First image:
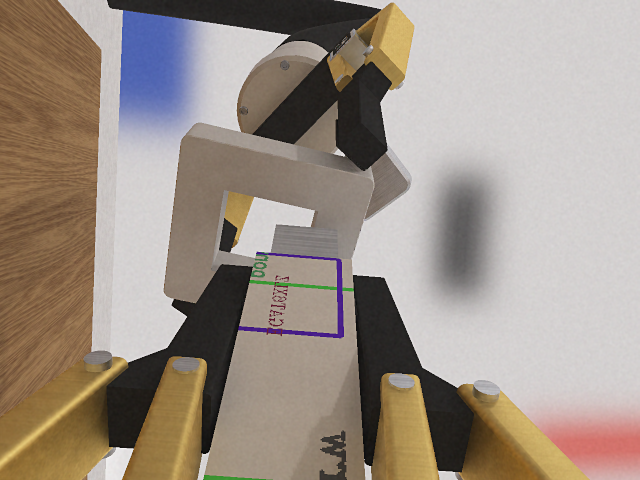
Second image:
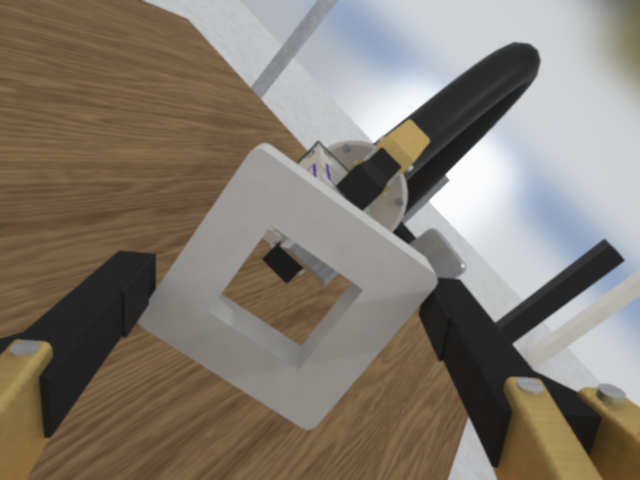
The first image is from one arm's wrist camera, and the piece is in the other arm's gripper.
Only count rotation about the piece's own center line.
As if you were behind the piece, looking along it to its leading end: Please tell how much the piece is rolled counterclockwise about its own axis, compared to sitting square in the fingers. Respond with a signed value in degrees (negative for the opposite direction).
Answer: -30.5

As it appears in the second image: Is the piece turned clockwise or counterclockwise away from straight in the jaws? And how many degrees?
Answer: Clockwise, 30.5 degrees

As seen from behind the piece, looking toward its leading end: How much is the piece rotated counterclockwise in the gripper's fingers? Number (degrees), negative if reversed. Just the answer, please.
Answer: -30.5

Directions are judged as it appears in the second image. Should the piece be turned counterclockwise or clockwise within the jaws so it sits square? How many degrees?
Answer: Counterclockwise, 30.5 degrees
